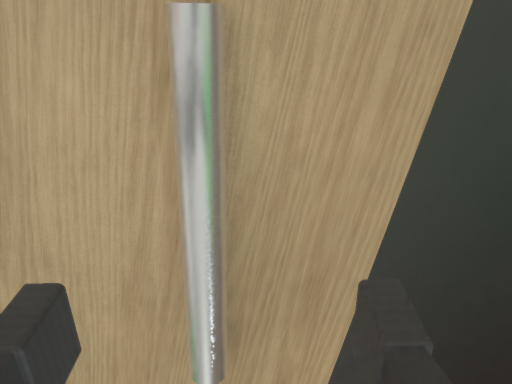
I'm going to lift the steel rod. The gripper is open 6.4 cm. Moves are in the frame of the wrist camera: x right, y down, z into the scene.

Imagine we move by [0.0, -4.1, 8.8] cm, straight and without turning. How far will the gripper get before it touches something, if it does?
About 7.6 cm

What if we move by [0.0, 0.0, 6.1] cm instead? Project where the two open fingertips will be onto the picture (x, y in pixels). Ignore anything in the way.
[146, 268] and [315, 266]

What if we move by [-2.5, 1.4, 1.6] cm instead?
[8, 353] and [246, 350]

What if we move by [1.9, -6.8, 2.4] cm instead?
[179, 57] and [400, 54]

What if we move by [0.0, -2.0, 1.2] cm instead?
[96, 227] and [342, 224]

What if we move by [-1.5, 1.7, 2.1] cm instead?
[54, 355] and [283, 352]
